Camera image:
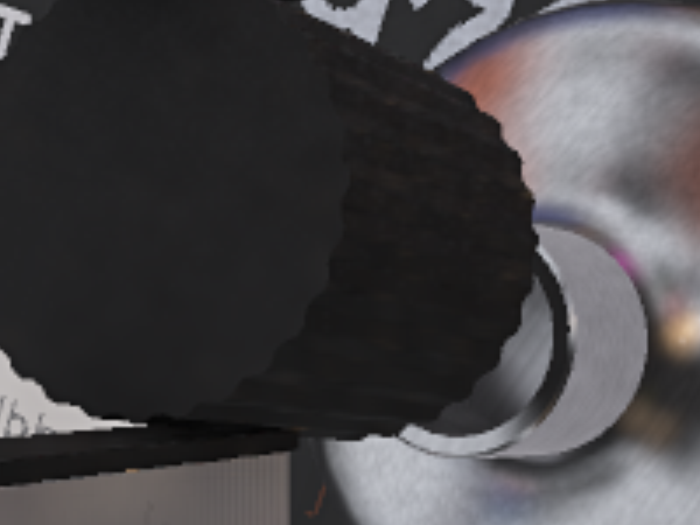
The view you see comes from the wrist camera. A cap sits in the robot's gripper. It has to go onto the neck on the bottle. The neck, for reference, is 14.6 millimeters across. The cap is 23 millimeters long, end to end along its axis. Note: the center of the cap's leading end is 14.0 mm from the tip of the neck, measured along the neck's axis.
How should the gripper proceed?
Swing the cap's back end 3° toward the bottom of the picture, pivoting on its leading end. Move the cap 4 mm toward the bottom of the picture. Then slide it straight on.

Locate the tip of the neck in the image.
(457, 335)

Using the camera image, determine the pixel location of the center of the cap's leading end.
(357, 249)

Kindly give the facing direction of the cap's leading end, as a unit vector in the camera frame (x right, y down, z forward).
[0.47, 0.07, 0.88]

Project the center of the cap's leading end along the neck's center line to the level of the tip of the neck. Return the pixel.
(459, 264)
